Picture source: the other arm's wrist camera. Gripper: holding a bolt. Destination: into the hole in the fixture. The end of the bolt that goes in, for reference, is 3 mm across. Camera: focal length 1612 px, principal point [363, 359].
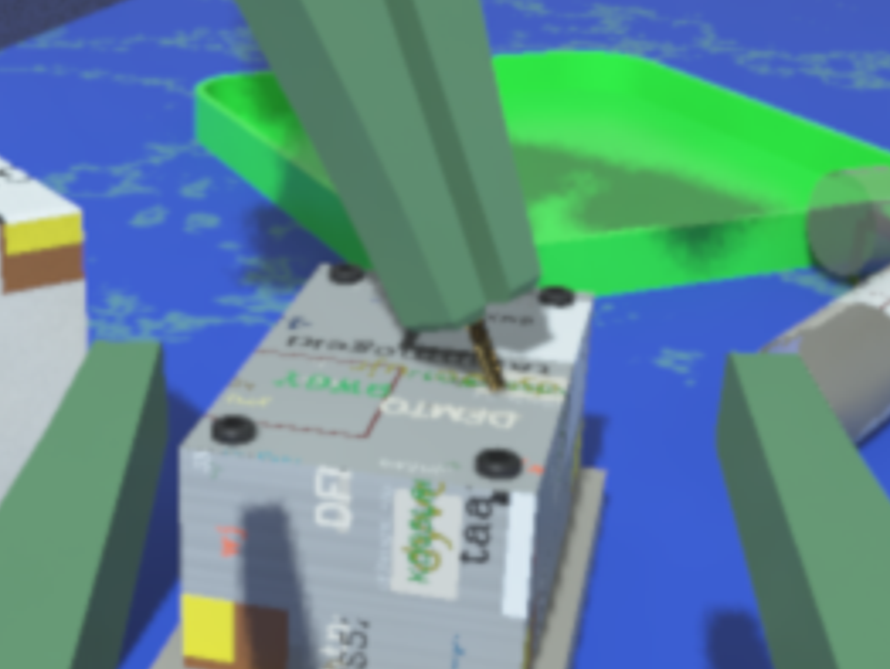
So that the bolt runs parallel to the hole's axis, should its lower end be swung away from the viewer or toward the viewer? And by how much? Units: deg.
Unclear from this view: probably between 6.0° toward and 24.0° away. I'd look again from closer, or from another side.

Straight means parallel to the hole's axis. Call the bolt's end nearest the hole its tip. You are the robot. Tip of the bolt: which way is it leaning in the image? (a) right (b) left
a

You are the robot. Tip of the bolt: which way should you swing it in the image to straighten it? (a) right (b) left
b

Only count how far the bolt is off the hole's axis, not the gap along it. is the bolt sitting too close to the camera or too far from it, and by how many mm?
too close to the camera, 3.8 mm

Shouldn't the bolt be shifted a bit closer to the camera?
No

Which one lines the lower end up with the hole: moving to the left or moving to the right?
left

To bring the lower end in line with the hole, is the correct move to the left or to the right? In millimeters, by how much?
left, 4.2 mm

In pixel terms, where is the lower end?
[498, 388]

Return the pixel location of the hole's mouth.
[468, 380]

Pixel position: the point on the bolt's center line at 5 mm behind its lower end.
[486, 355]

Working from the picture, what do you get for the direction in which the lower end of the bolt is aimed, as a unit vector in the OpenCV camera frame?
[0.34, 0.91, 0.22]

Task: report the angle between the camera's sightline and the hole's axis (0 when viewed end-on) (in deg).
66.4°

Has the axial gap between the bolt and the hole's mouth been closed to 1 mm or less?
yes

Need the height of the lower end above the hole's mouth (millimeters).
0.7 mm

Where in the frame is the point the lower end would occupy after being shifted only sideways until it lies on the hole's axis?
[468, 375]

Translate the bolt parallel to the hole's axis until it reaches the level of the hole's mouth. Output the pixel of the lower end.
[497, 393]

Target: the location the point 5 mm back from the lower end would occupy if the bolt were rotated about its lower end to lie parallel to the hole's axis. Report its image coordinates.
[500, 355]
